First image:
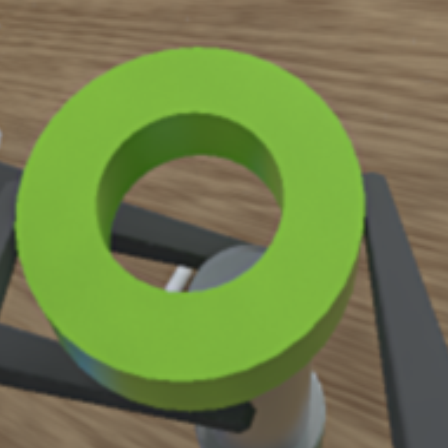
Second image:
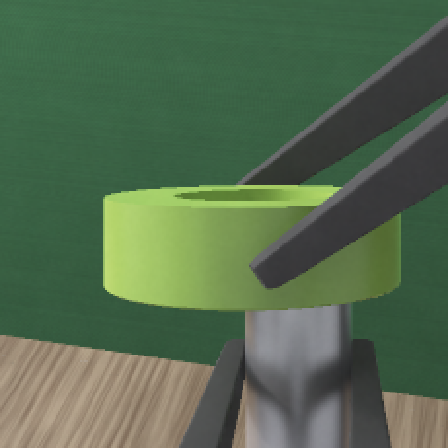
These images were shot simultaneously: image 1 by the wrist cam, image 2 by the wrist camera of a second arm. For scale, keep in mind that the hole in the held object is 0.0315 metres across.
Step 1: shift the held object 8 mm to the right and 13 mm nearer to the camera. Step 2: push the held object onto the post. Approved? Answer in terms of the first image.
Yes. It's already straight, so go ahead.
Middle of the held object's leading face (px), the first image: [197, 237]
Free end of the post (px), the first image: [249, 303]
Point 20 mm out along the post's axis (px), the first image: [245, 259]
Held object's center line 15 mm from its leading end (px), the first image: [190, 202]
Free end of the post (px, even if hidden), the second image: [297, 274]
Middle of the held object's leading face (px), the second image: [254, 280]
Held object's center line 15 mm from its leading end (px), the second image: [254, 204]
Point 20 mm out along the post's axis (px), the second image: [296, 179]
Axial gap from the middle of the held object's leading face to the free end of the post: 1 mm
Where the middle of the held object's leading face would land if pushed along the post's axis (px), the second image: [254, 285]
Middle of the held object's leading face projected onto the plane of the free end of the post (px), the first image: [197, 239]
